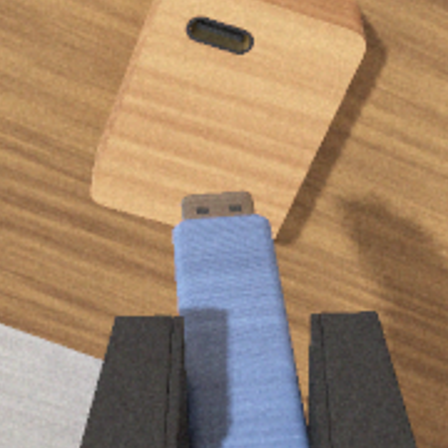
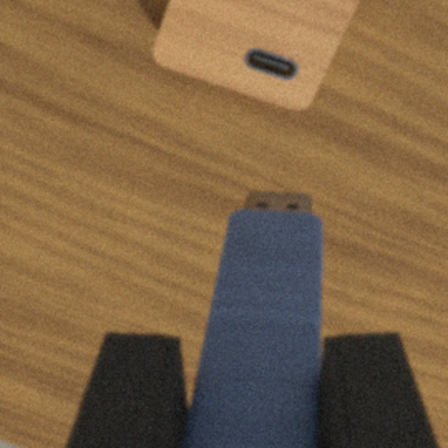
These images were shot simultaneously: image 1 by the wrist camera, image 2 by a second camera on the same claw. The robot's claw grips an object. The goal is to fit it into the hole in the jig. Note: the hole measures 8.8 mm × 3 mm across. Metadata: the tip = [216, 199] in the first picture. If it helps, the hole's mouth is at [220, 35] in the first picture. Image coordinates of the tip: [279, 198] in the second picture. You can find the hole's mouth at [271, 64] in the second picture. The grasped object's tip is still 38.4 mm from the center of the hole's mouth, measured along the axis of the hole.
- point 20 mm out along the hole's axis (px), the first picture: [218, 113]
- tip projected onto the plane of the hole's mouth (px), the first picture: [220, 34]
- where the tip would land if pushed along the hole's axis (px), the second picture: [271, 64]
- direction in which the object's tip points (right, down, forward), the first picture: [-0.14, -0.55, 0.83]
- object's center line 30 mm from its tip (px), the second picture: [258, 390]

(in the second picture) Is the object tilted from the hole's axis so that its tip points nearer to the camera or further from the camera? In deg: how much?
further, 2.2 degrees

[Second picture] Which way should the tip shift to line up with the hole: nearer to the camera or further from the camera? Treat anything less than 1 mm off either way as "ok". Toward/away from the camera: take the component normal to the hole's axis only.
ok

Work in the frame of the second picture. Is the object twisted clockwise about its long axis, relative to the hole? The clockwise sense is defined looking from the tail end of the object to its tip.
no

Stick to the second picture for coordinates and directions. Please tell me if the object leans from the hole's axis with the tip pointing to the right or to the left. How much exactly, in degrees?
right, 5.3 degrees

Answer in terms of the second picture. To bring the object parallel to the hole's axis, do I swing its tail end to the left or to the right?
right

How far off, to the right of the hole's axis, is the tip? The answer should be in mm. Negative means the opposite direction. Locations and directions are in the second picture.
-0.1
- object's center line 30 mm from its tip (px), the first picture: [242, 396]
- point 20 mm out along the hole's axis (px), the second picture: [275, 122]
